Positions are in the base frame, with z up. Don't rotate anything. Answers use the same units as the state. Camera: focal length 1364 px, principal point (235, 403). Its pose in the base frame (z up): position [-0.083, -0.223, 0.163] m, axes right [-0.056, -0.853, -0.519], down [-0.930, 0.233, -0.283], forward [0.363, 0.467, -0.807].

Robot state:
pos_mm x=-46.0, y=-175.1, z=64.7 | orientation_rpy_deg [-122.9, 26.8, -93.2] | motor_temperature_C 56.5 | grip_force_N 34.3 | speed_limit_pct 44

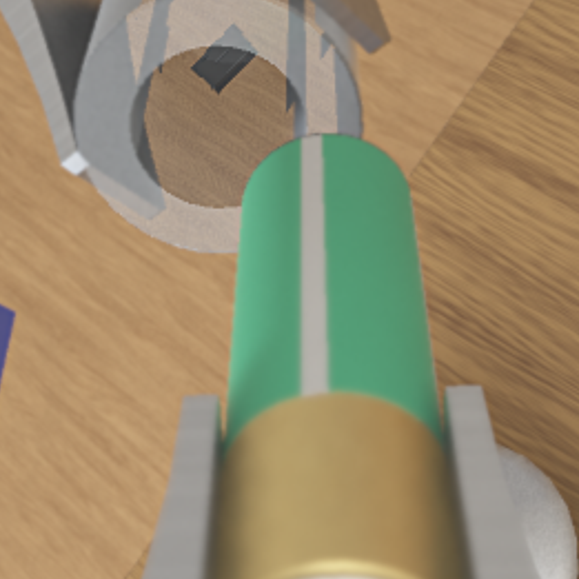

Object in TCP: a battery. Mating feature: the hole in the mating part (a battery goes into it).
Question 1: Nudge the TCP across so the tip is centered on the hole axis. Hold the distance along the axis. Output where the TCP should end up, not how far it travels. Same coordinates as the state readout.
x=-43.3, y=-166.1, z=73.1
